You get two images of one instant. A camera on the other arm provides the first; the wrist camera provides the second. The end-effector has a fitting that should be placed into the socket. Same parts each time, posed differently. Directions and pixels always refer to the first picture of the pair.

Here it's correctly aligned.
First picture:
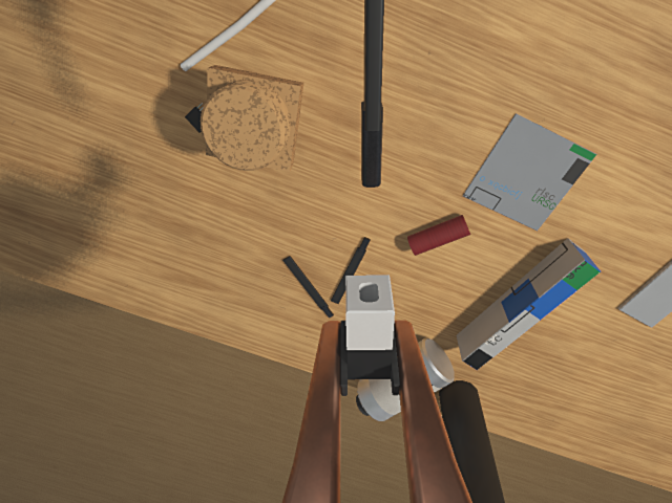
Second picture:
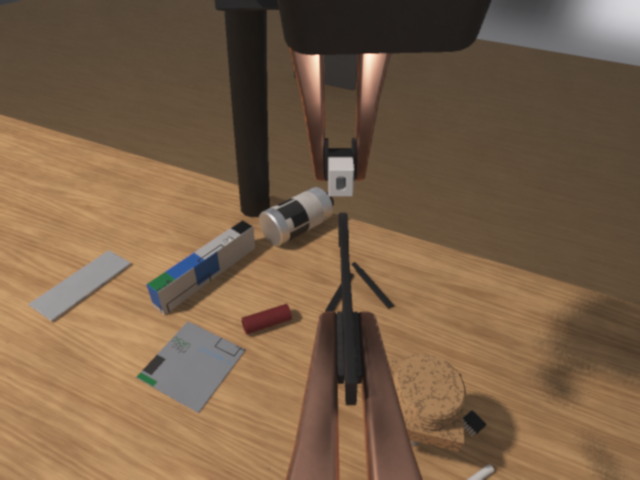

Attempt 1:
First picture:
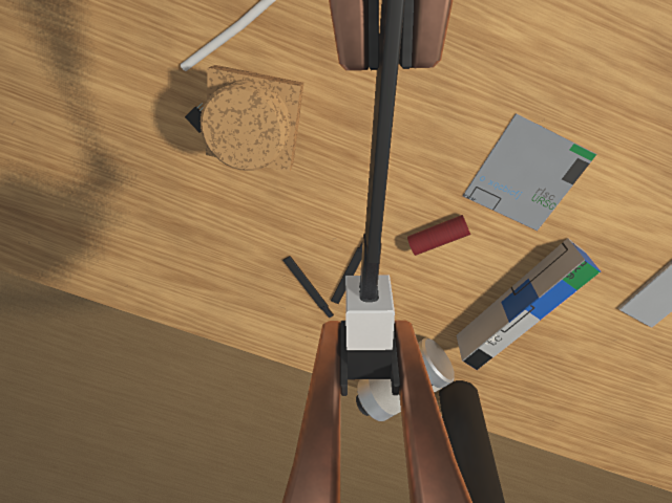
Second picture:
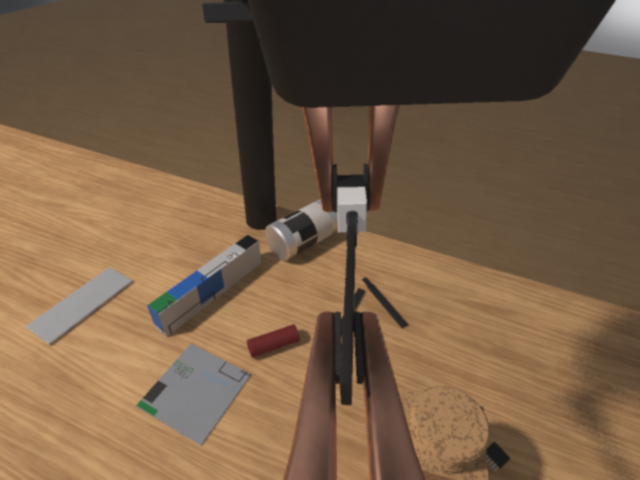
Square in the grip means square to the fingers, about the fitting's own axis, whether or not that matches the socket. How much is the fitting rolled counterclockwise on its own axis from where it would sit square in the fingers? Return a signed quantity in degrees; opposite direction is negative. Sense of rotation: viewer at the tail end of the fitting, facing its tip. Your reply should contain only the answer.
3
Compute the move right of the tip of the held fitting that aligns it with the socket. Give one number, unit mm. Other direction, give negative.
0.2
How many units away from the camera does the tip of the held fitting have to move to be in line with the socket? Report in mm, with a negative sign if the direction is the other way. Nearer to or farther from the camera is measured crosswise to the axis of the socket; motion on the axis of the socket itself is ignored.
-0.1
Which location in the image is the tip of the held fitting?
[367, 291]
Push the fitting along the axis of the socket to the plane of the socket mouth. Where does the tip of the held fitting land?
[367, 291]

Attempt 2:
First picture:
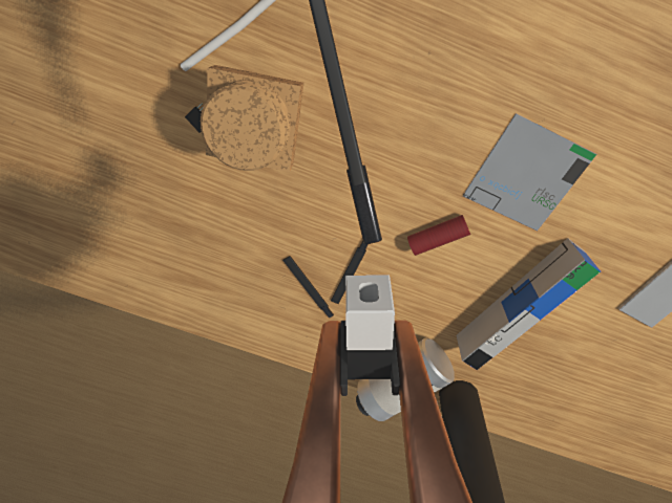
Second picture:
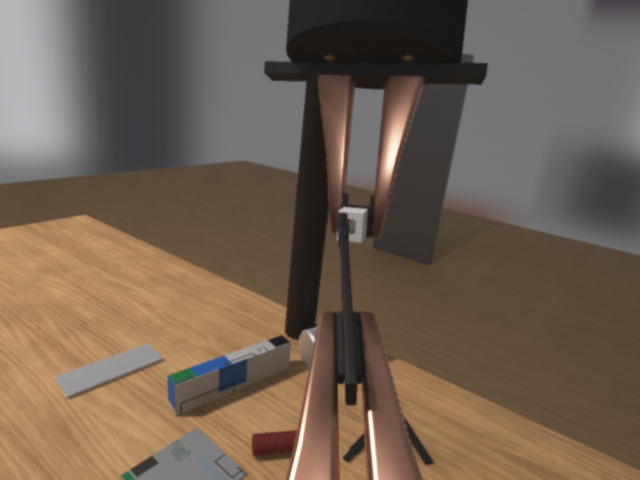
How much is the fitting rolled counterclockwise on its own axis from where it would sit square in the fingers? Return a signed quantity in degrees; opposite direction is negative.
0
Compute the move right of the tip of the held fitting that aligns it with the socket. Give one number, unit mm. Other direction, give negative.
-0.6
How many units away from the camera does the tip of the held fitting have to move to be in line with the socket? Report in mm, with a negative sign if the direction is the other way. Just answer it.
6.3
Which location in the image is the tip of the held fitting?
[372, 240]
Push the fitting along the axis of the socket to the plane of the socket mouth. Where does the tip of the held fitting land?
[371, 310]

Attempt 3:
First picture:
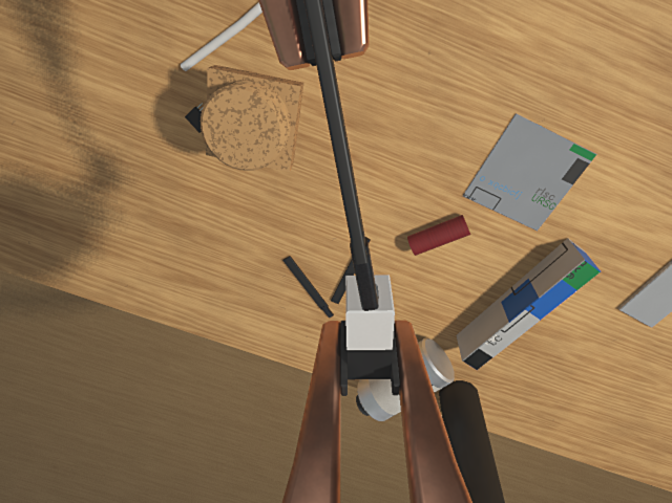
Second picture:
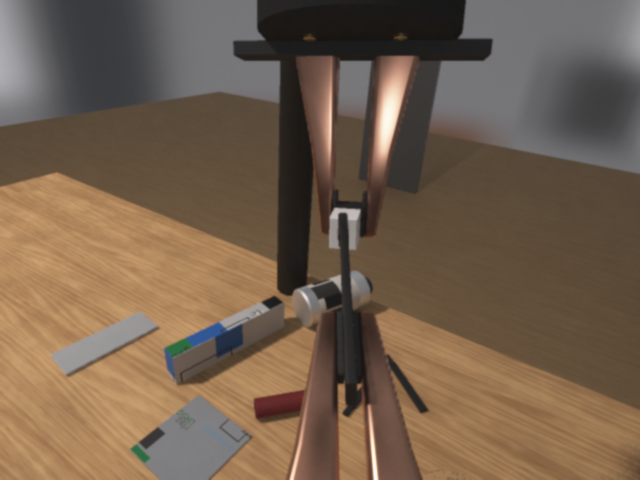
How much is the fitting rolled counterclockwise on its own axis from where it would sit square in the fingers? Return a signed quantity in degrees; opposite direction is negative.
0
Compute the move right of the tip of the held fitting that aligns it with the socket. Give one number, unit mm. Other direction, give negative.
-0.4
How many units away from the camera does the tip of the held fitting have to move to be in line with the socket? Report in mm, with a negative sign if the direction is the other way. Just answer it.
7.5
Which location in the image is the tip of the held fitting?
[370, 303]
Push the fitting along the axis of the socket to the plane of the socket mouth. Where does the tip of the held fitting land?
[370, 314]

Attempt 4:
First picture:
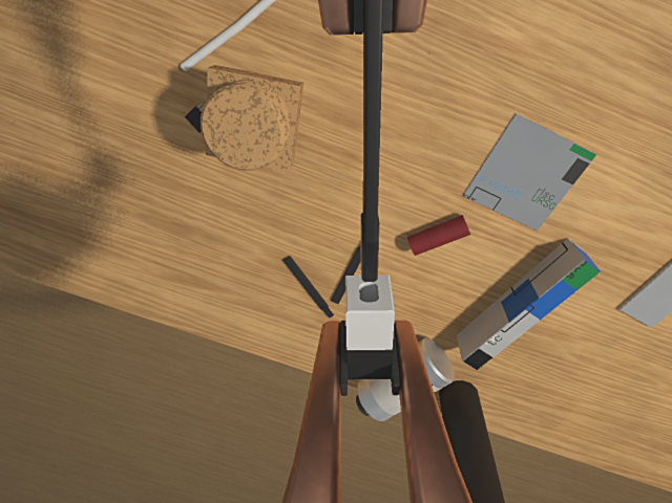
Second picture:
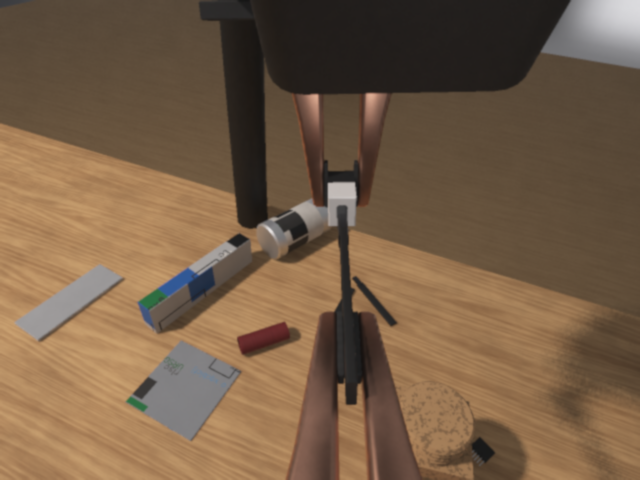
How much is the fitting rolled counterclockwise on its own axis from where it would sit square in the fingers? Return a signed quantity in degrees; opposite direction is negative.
0
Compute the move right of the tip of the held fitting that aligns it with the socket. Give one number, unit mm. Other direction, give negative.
0.0
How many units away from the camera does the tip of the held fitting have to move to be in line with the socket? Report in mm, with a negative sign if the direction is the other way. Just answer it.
0.2
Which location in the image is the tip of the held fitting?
[369, 273]
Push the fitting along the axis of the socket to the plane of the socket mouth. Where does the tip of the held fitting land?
[368, 292]

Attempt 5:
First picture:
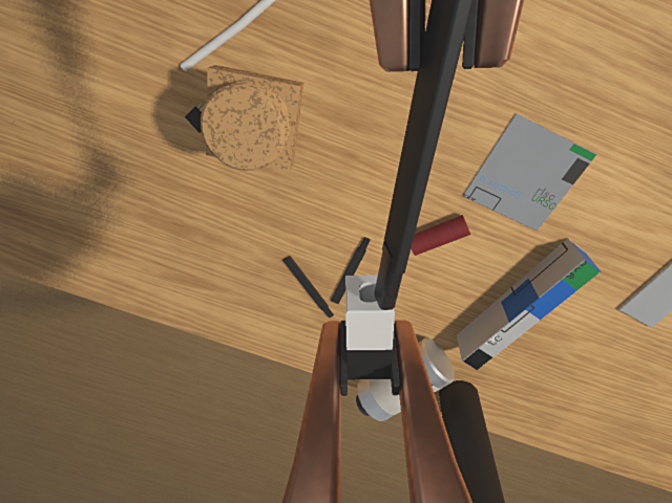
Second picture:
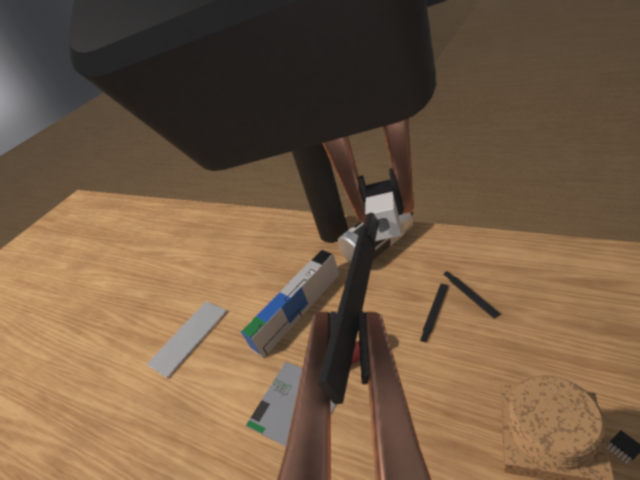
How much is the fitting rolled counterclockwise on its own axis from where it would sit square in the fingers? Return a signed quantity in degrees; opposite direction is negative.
30
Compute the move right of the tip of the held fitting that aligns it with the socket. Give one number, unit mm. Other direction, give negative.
-3.6
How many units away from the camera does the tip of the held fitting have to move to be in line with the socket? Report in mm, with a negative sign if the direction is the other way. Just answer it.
4.8
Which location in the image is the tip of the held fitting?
[384, 300]
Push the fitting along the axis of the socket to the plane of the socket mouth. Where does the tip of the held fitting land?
[383, 306]
